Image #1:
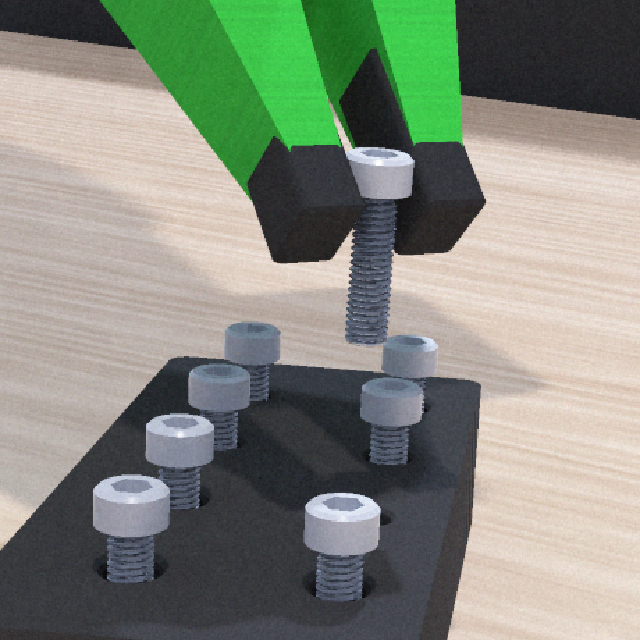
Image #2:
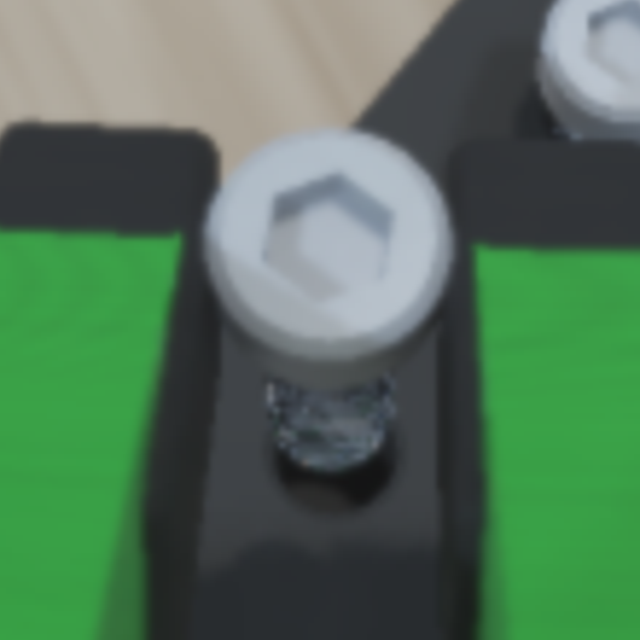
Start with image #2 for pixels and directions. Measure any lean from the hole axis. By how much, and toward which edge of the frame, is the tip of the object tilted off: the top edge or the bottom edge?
2° toward the bottom edge
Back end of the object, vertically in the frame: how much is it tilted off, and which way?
2°, up
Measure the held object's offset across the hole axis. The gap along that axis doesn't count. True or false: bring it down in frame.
False
